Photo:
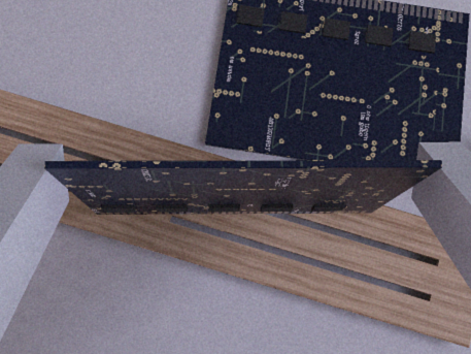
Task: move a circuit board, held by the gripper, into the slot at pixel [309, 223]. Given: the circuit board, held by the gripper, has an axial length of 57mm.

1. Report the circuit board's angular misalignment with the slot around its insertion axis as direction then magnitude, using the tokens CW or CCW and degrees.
CCW 17
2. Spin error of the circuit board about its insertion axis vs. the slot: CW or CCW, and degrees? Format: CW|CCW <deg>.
CCW 17
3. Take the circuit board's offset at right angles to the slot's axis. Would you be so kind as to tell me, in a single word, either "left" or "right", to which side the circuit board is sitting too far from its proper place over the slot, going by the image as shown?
left
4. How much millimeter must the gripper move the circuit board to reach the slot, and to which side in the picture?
22.1 mm to the right
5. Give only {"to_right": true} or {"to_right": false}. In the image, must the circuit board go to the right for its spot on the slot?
{"to_right": true}
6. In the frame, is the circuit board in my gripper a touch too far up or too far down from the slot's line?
up
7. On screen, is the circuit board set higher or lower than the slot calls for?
higher
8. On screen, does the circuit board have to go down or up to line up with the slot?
Down
